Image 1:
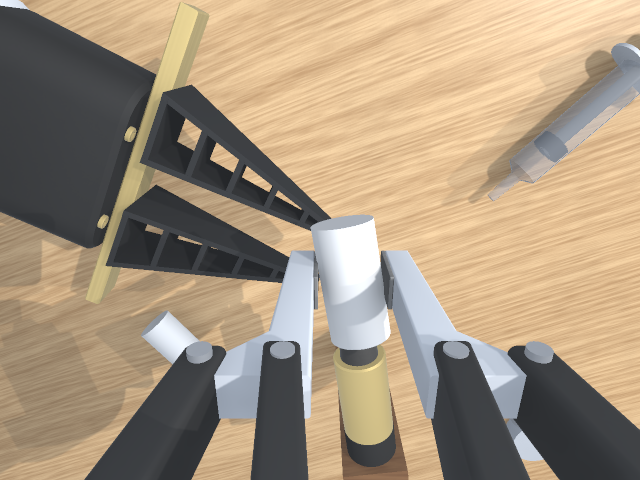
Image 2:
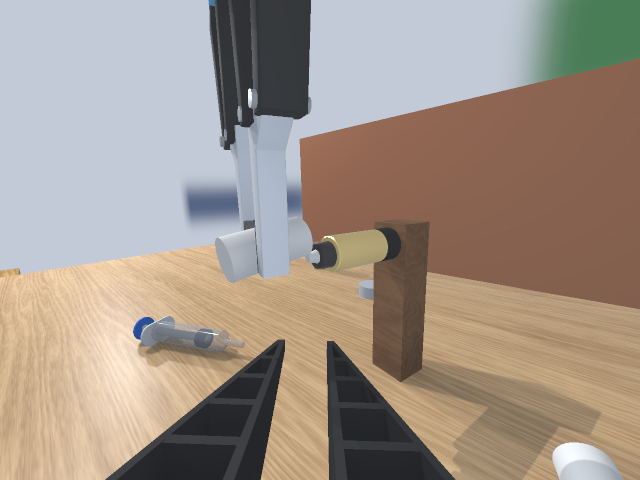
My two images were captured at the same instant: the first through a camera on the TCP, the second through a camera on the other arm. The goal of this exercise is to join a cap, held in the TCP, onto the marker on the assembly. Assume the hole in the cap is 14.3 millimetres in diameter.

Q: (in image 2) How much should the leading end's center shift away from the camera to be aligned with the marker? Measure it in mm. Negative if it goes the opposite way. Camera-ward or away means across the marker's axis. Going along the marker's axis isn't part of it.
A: 1.1
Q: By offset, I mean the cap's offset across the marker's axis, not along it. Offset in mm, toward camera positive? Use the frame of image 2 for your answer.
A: 1.1 mm
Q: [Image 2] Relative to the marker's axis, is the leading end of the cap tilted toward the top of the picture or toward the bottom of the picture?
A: Up
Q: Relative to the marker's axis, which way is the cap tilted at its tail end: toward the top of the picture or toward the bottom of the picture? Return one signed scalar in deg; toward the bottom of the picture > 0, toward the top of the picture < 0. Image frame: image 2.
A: 9
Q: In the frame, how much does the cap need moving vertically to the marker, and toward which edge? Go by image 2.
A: 10.2 mm, toward the bottom edge
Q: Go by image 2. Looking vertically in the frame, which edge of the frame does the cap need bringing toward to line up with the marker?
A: The bottom edge
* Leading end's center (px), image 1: [360, 335]
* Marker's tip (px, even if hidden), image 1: [354, 323]
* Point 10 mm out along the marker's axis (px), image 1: [351, 296]
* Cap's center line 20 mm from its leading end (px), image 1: [350, 272]
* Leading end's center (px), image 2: [301, 236]
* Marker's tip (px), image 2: [307, 258]
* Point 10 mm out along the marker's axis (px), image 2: [288, 261]
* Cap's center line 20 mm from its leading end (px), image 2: [260, 249]
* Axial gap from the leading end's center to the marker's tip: 2.1 mm
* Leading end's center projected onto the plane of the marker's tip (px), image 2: [305, 235]
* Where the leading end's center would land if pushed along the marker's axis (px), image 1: [361, 341]
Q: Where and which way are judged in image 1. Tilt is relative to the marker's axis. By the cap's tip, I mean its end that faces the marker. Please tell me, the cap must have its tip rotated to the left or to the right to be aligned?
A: To the left.
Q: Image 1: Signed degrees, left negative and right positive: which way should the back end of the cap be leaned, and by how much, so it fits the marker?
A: +2°
